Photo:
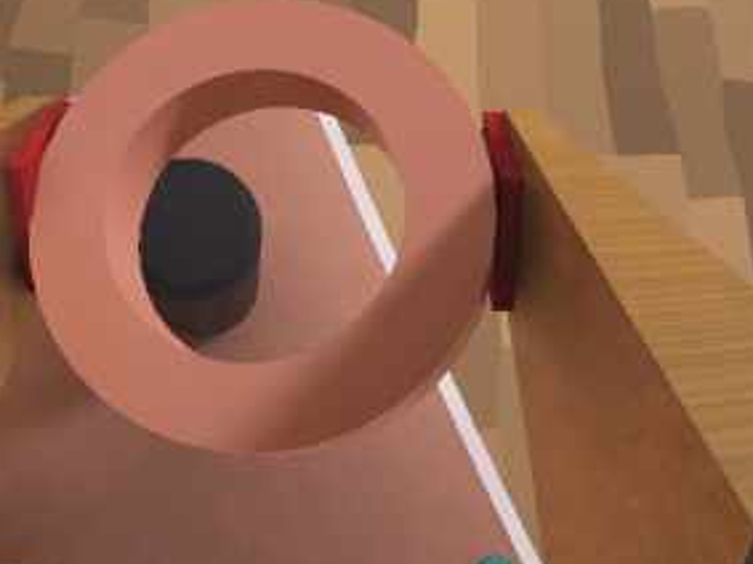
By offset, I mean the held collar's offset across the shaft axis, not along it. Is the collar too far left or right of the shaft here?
right
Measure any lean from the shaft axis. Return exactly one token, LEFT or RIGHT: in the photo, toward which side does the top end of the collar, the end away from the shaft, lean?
LEFT
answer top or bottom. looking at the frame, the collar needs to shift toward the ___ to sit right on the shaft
top
